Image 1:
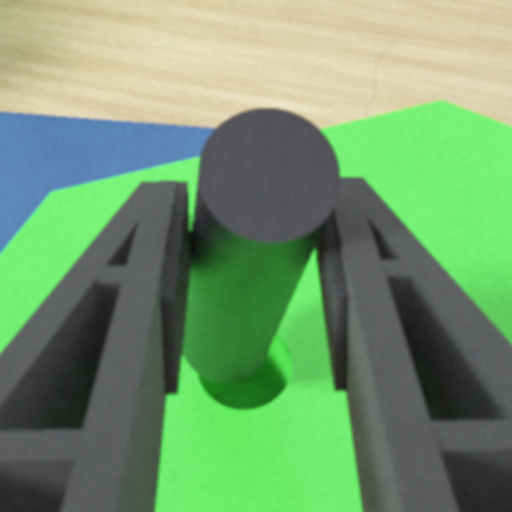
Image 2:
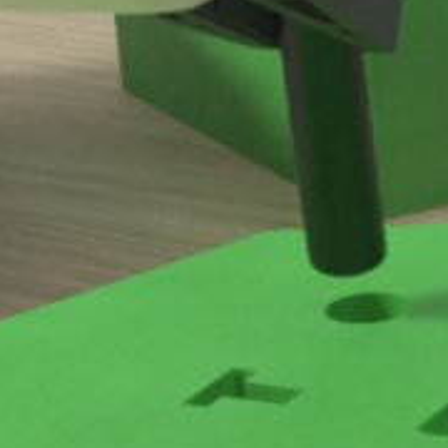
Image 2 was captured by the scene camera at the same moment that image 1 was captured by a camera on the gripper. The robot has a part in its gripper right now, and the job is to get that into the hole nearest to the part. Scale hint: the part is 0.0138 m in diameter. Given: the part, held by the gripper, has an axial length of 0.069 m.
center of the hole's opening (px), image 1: (244, 364)
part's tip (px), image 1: (225, 336)
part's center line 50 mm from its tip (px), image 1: (253, 234)
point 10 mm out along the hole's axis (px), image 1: (243, 333)
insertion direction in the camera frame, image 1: [0.01, 0.68, 0.74]
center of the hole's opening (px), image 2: (368, 308)
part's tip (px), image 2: (347, 253)
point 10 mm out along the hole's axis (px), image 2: (363, 253)
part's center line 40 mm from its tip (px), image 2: (323, 60)
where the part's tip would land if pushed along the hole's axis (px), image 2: (352, 308)
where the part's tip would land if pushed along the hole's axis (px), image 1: (227, 368)

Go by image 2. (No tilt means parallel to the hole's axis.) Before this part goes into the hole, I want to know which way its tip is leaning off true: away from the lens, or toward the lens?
Away from the lens

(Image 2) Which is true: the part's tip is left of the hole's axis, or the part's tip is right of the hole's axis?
left

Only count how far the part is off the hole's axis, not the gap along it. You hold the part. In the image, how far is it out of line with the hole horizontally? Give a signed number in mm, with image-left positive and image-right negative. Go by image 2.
+3 mm

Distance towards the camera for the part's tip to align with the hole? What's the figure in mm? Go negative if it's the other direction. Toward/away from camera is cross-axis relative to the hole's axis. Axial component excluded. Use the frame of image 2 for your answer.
+1

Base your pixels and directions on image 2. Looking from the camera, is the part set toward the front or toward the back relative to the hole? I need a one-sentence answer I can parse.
It is set toward the back.

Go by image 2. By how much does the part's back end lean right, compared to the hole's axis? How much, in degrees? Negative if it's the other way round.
-2

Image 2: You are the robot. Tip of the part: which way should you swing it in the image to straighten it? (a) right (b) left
b
